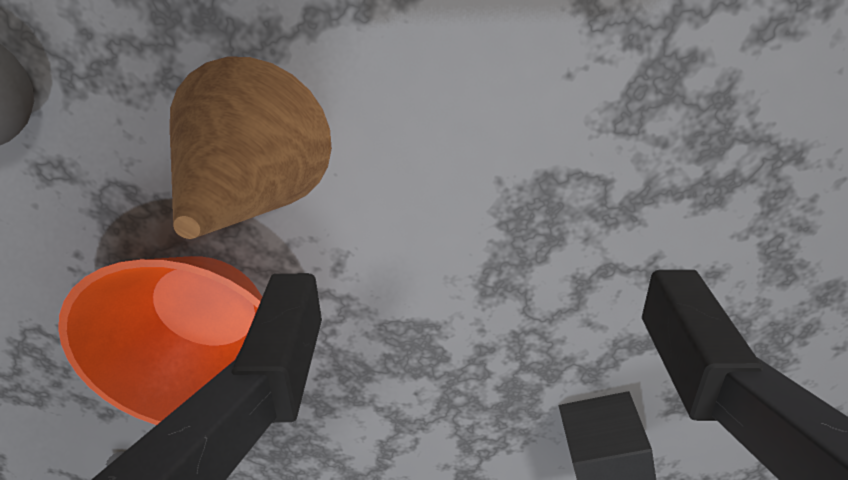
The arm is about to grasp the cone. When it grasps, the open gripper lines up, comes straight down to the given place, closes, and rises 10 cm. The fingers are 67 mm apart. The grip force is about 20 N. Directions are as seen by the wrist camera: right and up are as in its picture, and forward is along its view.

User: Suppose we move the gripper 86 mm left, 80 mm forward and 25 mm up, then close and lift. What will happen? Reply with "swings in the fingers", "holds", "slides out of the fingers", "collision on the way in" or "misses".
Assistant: holds
